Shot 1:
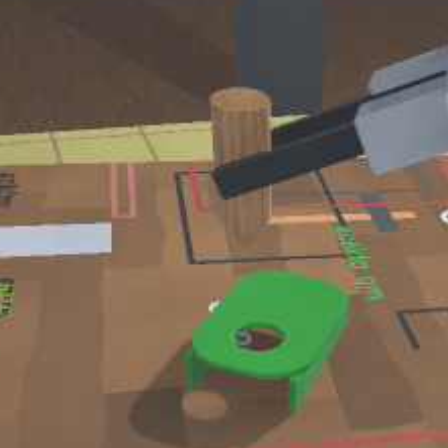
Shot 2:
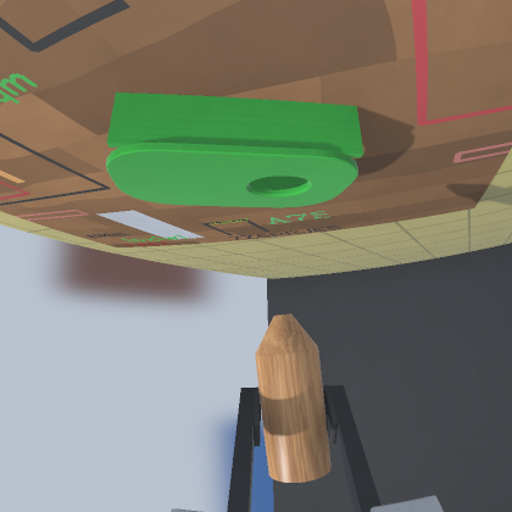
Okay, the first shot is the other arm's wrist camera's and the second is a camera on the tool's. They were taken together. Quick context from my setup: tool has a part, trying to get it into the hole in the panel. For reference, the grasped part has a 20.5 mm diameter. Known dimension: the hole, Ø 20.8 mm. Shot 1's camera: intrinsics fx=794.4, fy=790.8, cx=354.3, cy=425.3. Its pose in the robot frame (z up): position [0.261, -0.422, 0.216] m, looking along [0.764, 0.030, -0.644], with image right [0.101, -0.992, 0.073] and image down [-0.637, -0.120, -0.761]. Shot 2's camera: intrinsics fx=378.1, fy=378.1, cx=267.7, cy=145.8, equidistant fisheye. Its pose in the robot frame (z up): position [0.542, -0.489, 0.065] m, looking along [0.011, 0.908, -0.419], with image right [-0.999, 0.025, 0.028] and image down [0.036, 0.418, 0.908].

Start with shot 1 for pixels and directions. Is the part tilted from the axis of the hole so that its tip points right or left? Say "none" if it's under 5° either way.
none

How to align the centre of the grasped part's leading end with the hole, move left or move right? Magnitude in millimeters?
Right, 4.7 mm

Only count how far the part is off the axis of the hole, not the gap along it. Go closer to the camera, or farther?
Closer.

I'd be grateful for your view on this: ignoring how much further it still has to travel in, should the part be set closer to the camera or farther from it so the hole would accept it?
closer

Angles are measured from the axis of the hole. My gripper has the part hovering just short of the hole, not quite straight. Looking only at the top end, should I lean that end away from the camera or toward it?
Away from the camera.

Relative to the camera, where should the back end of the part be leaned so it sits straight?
Away from the camera
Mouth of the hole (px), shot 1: (258, 336)
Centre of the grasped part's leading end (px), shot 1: (245, 243)
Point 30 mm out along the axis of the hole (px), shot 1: (257, 274)
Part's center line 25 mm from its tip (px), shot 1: (243, 184)
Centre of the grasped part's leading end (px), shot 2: (282, 314)
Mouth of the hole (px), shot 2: (278, 187)
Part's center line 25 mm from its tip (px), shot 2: (290, 387)
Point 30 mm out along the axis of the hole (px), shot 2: (282, 275)
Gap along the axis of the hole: 42.9 mm
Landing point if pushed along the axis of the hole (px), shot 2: (278, 191)
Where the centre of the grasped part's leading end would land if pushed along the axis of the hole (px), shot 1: (247, 334)
